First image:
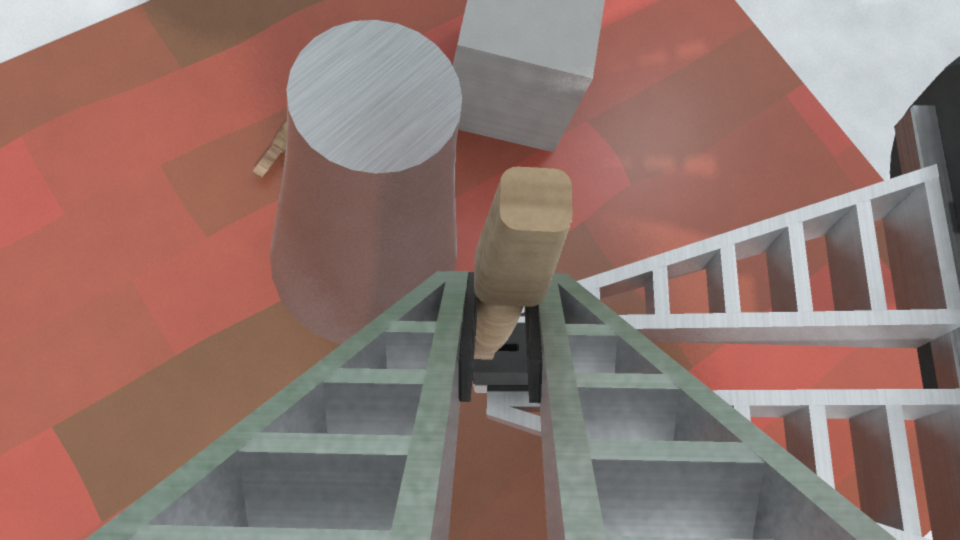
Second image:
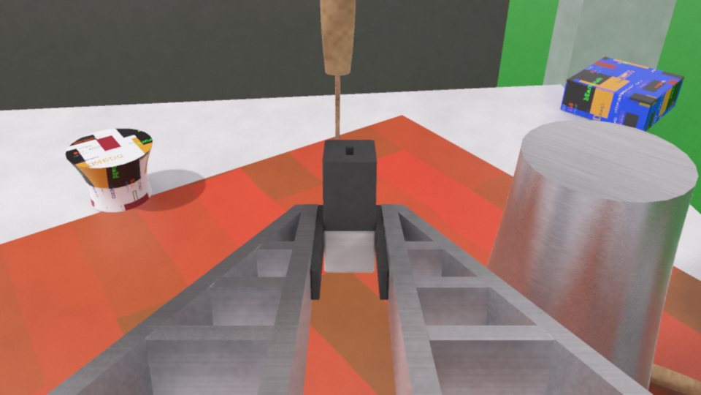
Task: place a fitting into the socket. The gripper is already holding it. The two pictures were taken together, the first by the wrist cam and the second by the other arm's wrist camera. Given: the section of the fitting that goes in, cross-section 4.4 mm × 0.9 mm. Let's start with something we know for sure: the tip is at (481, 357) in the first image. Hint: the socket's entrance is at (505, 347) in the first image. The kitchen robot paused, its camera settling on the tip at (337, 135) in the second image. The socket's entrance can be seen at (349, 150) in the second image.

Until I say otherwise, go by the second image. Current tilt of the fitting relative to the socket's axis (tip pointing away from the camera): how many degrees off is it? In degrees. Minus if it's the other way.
6

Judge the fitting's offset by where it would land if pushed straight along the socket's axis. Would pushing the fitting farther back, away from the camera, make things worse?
Yes

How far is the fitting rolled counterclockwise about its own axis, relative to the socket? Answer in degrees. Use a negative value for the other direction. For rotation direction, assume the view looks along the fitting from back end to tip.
0

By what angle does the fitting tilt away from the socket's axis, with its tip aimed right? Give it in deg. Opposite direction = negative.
-1
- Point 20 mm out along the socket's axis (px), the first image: (506, 321)
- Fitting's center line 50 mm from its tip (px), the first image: (509, 276)
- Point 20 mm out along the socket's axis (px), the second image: (349, 47)
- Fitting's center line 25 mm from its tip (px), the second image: (337, 9)
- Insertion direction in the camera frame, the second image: [0.00, 0.92, 0.39]
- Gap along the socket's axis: 1.7 mm
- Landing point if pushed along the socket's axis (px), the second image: (337, 143)
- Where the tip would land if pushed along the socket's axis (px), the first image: (481, 358)

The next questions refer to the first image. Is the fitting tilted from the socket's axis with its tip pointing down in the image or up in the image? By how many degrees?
Down, 1°
